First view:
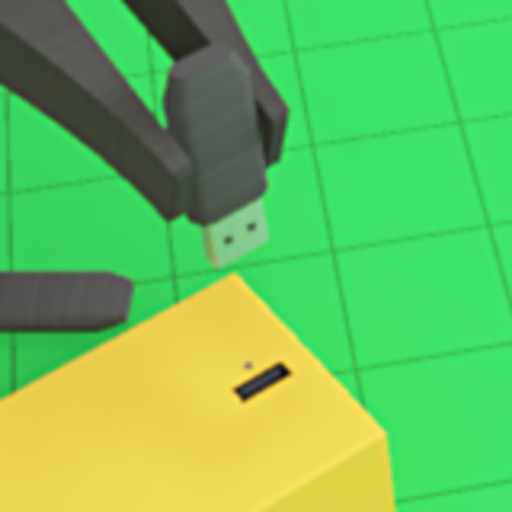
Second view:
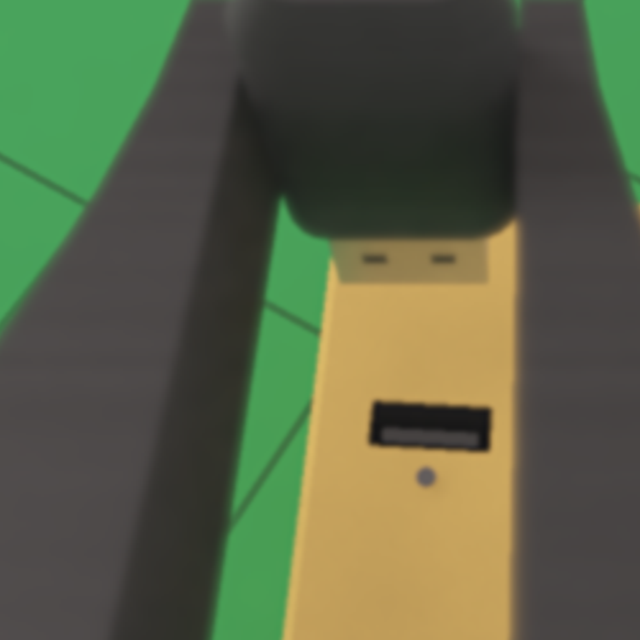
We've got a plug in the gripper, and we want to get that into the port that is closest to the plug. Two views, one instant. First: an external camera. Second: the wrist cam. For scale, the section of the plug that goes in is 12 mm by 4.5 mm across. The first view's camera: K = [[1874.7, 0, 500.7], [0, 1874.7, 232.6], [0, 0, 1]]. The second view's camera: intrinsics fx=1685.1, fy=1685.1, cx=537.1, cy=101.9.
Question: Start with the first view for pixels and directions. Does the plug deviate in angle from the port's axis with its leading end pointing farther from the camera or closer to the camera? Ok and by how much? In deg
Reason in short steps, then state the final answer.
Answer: Leading end at [237, 249]
30 mm back along its center line: [213, 128]
If it were straight, that would be at [215, 134]
The difference has a component of 6.5 px farther from the camera
At about 3.67 px/mm, that's 6.5 / 3.67 = 1.8 mm
Its back end leans asin(1.8 / 30) = 3° that way, so its leading end points closer to the camera
So: 3° closer
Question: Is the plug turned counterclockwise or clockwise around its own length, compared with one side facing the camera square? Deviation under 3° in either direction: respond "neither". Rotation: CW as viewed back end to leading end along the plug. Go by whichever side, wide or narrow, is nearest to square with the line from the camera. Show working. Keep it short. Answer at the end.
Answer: Across its leading end, its midline runs from [211, 264] to [262, 235]
Square to the camera, that would run from [206, 255] to [268, 243]
So it's rolled about 27° counterclockwise
So: Counterclockwise
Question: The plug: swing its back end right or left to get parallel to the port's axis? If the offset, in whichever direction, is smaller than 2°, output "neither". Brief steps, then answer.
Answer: Leading end at [237, 249]
30 mm back along its center line: [213, 128]
If it were straight, that would be at [215, 134]
The difference has a component of 1.2 px left
At about 5.57 px/mm, that's 1.2 / 5.57 = 0.2 mm
Its back end leans asin(0.2 / 30) = 0° that way
So: neither
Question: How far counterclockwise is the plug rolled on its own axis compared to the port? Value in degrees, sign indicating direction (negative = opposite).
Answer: 3
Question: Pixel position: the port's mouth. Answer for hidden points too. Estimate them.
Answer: [262, 381]
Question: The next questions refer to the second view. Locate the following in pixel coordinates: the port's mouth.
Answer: [430, 426]
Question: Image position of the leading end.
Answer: [414, 259]
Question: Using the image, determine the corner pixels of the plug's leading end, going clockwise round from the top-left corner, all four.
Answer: [342, 233], [489, 233], [488, 285], [339, 285]
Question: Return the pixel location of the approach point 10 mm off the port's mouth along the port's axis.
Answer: [427, 391]
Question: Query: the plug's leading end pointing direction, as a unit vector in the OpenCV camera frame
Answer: [0.00, 0.45, 0.89]
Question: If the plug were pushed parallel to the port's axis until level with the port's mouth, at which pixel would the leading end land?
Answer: [431, 425]
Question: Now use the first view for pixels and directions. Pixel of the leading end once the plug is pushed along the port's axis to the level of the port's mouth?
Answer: [262, 382]
